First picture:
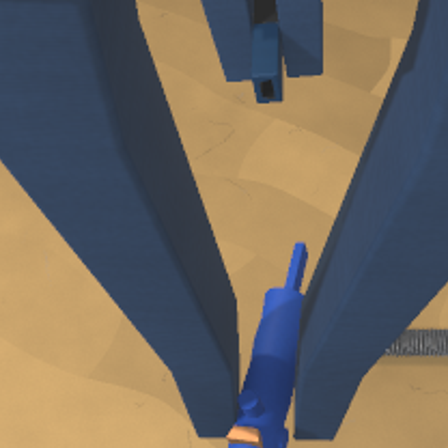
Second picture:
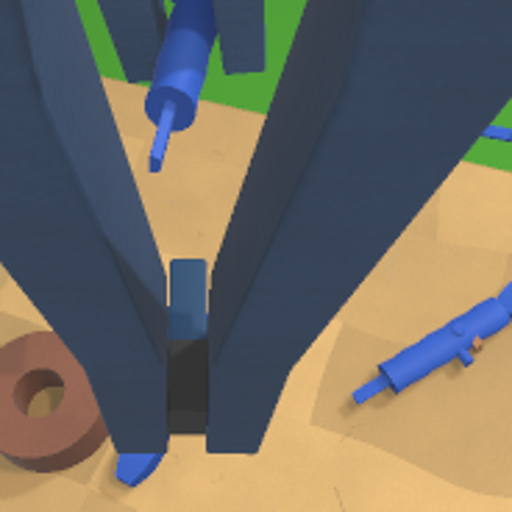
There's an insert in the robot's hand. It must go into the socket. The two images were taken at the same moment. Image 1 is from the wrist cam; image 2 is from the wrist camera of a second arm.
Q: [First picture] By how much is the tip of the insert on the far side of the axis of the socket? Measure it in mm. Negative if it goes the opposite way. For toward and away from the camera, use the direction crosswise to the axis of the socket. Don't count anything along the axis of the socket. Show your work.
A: The first picture: tip at [301, 248], socket at [267, 89]
The second picture: tip at [154, 165], socket at [188, 272]
Let g be the gap along the axis, d the offset away from the first picture's camera, and s the offset to the right in the first picture
s ≈ 7.3 mm
In the first picture it looks 28.5 mm out along the axis: 0.73 g + 0.68 d - 0.02 s = 28.5
In the second picture it looks 17.8 mm out along the axis: 0.84 g - 0.53 d - 0.07 s = 17.8
Solving: g = 28.8 mm, d = 11.2 mm
Answer: 11.2

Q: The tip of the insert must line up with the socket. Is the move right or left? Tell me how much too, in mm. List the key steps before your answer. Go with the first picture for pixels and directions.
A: Tip at [301, 248], socket at [267, 89]
Gap along the axis ≈ 28.8 mm
Pushed straight in, it lands at [302, 129]
Its miss has a component of 36.1 px right
Scale that way ≈ 4.95 px/mm
Offset = 36.1 / 4.95 = 7.3 mm
Answer: 7.3 mm left

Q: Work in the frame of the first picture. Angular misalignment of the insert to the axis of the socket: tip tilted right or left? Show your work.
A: Tip at [301, 248]
30 mm back along its center line: [268, 388]
If it were straight, that would be at [300, 389]
The difference has a component of 32.0 px left
At about 5.51 px/mm, that's 32.0 / 5.51 = 5.8 mm
Its rear end leans asin(5.8 / 30) = 11° that way, so its tip points right
Answer: Right
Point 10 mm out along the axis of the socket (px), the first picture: [266, 130]
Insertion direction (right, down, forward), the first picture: [0.01, -0.93, 0.38]
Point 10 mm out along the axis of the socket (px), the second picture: [188, 215]
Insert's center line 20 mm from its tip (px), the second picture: [179, 75]
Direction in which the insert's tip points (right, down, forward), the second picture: [-0.19, 0.88, -0.44]
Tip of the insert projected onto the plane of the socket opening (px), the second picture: [150, 314]
